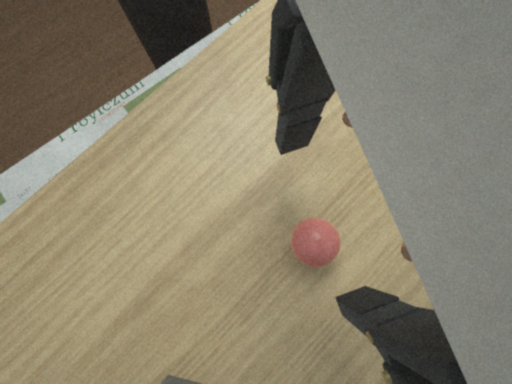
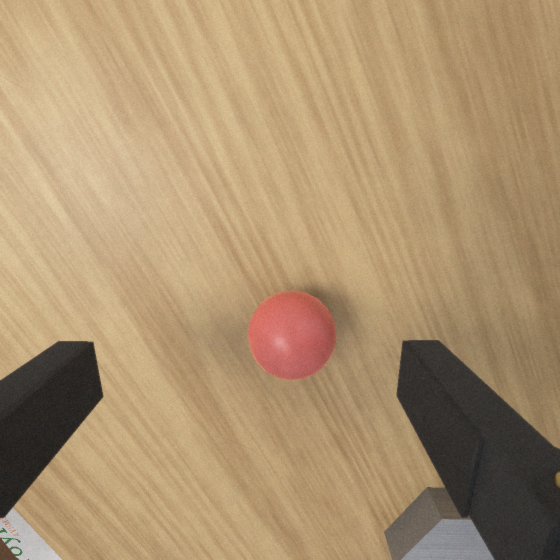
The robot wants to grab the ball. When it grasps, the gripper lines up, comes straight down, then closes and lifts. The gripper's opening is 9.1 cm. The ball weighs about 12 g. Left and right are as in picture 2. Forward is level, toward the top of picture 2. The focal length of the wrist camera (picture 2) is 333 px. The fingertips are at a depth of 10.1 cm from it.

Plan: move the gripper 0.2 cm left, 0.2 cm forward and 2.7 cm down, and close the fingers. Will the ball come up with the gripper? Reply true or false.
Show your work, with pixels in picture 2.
Open fingertips: (130, 326) and (371, 325)
Their height above the table: 1.9 cm
Way in: clear.
The fingers overlap it by 1.5 cm from their tips.
Width at the pads: 3.3 cm
Once gripped, the pads press on it about 10° from head-on.
Weight: about 12 g
Center of mass: (291, 334), 0.5 cm horizontally from the middle of where it's gripped
The pads can hold that.
Answer: true
